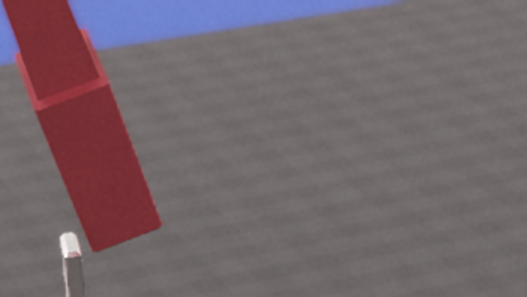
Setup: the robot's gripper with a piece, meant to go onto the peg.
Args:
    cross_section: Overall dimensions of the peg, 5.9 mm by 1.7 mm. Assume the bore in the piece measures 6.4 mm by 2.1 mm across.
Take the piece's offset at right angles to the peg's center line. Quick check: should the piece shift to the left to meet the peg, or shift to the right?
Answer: It should shift to the left.
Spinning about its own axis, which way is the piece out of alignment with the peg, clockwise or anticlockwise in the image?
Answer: It's out anticlockwise.
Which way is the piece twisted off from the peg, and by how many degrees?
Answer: Counterclockwise, 3°
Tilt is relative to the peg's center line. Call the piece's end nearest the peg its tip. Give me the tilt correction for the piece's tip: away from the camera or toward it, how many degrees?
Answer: Toward the camera, 13°
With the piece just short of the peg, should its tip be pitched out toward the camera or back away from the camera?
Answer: Out toward the camera
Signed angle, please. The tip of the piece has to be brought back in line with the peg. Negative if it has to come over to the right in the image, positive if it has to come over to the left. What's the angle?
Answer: 14°
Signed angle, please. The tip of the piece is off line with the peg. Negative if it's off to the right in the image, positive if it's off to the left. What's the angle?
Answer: -14°
